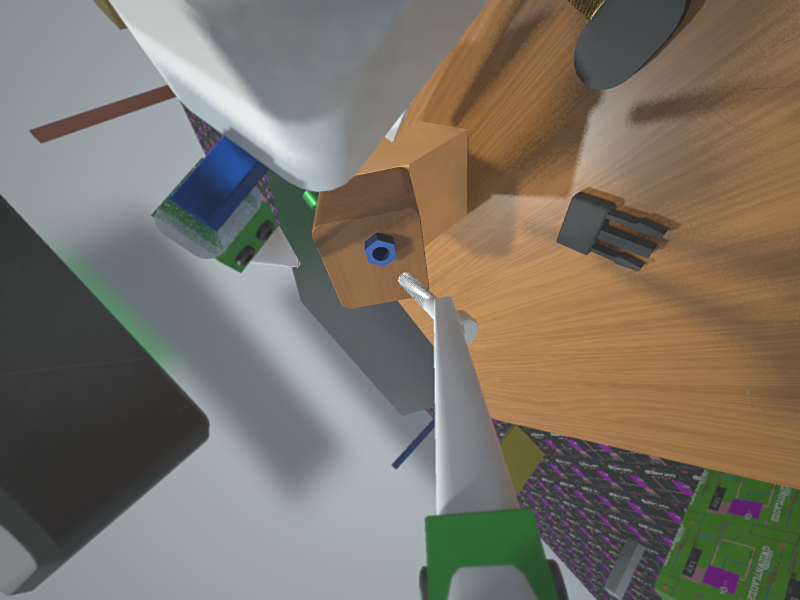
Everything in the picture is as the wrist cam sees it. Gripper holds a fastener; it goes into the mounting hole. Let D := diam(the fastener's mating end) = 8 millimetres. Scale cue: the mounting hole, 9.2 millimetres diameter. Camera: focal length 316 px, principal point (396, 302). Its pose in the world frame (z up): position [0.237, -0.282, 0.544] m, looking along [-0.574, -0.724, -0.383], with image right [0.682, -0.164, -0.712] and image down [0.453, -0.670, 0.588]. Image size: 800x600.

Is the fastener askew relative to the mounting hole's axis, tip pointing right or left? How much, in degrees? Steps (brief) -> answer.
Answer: Tip at (405, 278)
20 mm back along its center line: (422, 296)
If it were straight, that would be at (409, 307)
The difference has a component of 14.3 px right
At about 2.13 px/mm, that's 14.3 / 2.13 = 6.7 mm
Its back end leans asin(6.7 / 20) = 20° that way, so its tip points left
Answer: left, 20 degrees

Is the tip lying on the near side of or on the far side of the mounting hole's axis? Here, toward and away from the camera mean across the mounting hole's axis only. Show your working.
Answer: Tip at (405, 278), mounting hole at (381, 253)
Gap along the axis ≈ 11.6 mm
Pushed straight in, it lands at (403, 264)
Its miss has a component of 12.9 px to the far side
Scale that way ≈ 1.48 px/mm
Offset = 12.9 / 1.48 = 8.7 mm
Answer: far side

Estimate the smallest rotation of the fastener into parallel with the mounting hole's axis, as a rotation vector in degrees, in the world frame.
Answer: [7, -21, -9]

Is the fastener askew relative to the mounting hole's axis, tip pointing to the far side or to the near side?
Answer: far side

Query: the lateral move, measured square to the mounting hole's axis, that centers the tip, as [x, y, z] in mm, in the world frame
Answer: [-6.4, 9.6, 8.0]

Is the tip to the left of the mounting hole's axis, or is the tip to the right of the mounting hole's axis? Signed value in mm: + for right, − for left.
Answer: +11.0

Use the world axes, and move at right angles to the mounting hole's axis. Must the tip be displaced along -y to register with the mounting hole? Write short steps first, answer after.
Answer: Move right ≈ -11.0 mm, along [0.63, -0.09, -0.77]
Move to the far side ≈ -8.7 mm, along [-0.05, -1.00, 0.07]
y: -11.0 × -0.09 + -8.7 × -1.0 = 9.7 mm
Answer: no
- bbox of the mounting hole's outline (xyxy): [372, 246, 389, 260]
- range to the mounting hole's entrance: 16.7 cm
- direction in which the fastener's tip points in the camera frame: [-0.39, -0.46, 0.80]
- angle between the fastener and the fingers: 25 degrees
